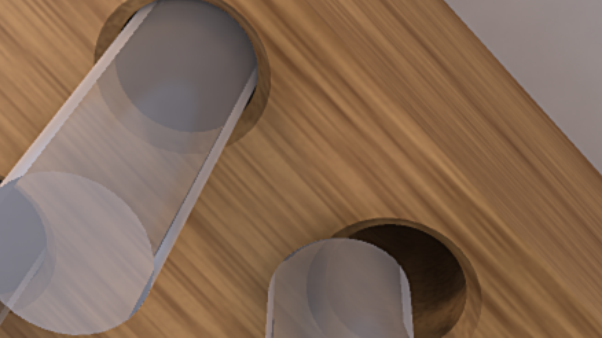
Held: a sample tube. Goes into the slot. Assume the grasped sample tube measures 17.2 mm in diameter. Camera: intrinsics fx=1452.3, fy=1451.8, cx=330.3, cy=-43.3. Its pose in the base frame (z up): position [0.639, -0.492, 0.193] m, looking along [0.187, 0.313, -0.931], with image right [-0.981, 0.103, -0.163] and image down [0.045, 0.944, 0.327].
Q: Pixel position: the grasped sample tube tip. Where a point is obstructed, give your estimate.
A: (339, 291)

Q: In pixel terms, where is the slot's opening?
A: (393, 295)

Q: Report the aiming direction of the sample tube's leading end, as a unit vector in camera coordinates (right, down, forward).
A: [0.00, -0.42, 0.91]

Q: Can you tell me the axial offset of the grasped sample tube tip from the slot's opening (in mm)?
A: 2.8 mm

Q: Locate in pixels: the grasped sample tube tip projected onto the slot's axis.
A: (390, 308)

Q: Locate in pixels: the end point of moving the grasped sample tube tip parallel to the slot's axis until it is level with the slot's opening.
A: (342, 279)

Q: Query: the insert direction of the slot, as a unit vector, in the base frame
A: [0.00, 0.00, -1.00]

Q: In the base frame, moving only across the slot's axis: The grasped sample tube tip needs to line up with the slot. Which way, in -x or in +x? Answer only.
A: -x

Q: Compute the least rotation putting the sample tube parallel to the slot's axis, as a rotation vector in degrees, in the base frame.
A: [6, 9, 0]

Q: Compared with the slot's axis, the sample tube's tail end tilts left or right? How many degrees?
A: Right, 10°

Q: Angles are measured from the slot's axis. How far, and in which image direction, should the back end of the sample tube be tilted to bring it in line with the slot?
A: 10° to the left

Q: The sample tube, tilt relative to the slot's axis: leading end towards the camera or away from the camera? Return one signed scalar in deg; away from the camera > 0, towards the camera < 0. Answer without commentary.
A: -3

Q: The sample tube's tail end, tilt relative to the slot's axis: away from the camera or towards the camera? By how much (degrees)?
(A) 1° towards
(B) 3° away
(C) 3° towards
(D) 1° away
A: B

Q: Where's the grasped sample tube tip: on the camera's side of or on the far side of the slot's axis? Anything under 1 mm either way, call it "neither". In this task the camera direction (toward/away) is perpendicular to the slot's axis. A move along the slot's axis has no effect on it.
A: neither

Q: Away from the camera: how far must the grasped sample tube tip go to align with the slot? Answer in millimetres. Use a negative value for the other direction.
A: 0.4

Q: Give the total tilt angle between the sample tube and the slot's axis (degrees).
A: 11°
